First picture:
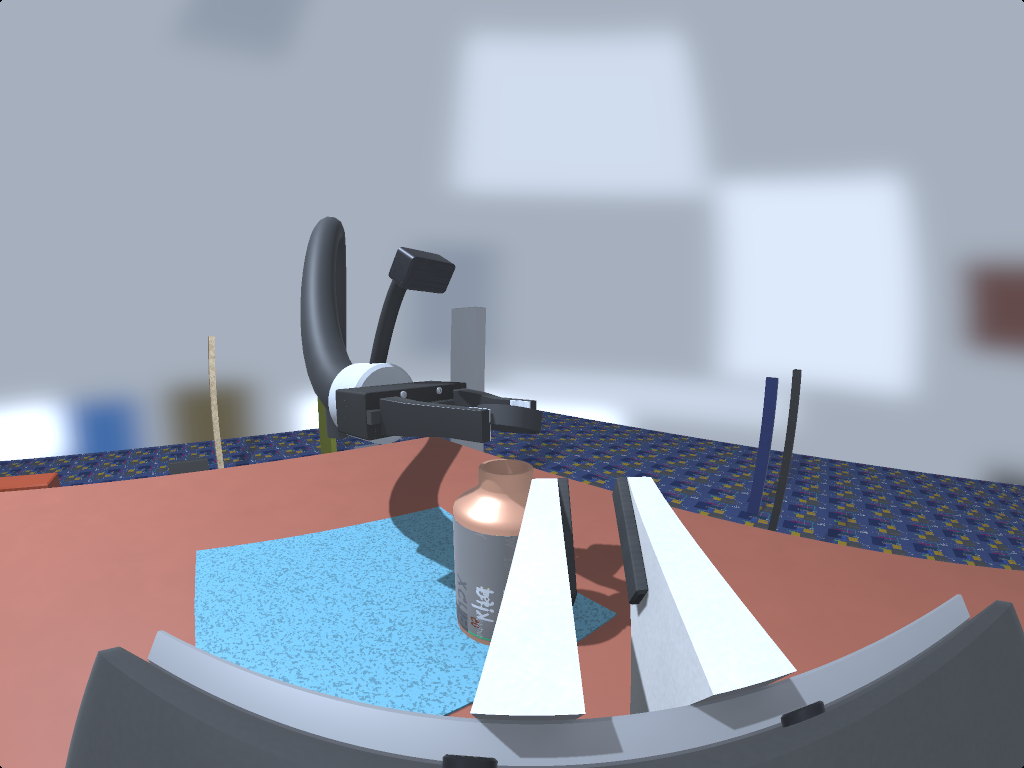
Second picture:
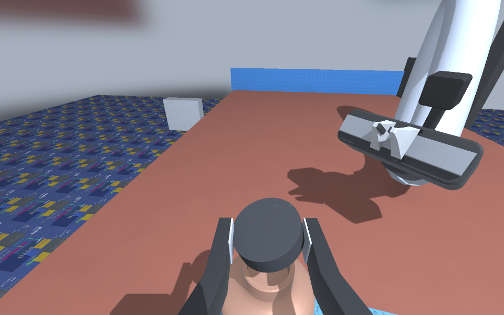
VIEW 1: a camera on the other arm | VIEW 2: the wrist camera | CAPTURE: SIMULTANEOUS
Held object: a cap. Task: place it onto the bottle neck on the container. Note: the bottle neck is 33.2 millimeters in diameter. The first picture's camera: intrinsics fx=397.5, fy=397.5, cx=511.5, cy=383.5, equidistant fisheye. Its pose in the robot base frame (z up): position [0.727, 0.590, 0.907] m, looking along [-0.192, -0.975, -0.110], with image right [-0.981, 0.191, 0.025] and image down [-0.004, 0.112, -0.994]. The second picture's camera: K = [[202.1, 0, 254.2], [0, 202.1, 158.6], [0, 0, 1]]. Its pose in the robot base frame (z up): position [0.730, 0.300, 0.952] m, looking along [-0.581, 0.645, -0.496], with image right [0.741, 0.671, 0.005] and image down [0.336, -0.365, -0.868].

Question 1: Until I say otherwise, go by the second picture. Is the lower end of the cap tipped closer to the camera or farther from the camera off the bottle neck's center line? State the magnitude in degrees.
farther, 9°
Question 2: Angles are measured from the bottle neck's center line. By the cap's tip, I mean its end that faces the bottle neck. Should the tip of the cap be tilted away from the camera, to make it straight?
No
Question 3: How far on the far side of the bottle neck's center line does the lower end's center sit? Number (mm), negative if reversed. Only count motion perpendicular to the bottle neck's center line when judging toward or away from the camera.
1
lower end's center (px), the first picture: (507, 429)
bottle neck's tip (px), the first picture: (506, 466)
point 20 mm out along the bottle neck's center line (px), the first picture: (506, 434)
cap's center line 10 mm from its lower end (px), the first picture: (509, 412)
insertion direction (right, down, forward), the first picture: [-0.03, 0.99, 0.11]
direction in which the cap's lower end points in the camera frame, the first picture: [-0.11, 0.97, -0.21]
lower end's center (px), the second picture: (270, 237)
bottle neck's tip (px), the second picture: (268, 263)
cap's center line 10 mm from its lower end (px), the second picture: (265, 227)
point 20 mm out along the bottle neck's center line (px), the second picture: (269, 242)
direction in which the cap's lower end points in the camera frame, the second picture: [0.30, 0.77, 0.57]
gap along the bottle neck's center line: 23 mm
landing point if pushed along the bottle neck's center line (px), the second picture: (268, 262)
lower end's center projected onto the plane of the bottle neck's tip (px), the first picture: (506, 466)
